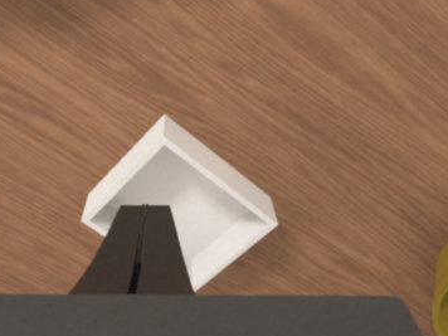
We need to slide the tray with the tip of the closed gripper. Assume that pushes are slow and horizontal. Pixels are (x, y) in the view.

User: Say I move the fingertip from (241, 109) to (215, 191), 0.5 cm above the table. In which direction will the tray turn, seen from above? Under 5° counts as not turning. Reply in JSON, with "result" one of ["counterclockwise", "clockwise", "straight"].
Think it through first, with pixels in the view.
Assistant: In the view, it goes mostly down.
The center of mass is at (179, 204). Projected to the push's height, it's at (179, 199).
The push's line passes right of the center of mass.
Pushing down, right of the center of mass, turns it clockwise.
Answer: {"result": "clockwise"}
